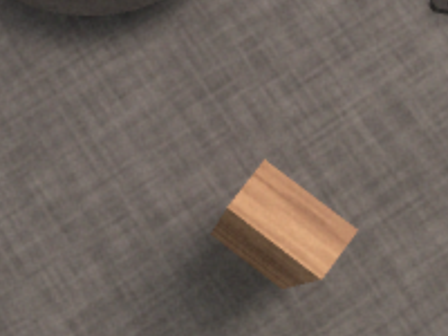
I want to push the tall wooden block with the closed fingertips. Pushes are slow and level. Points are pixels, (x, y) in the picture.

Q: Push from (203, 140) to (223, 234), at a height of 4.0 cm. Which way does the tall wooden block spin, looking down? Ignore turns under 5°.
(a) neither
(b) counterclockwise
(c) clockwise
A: b
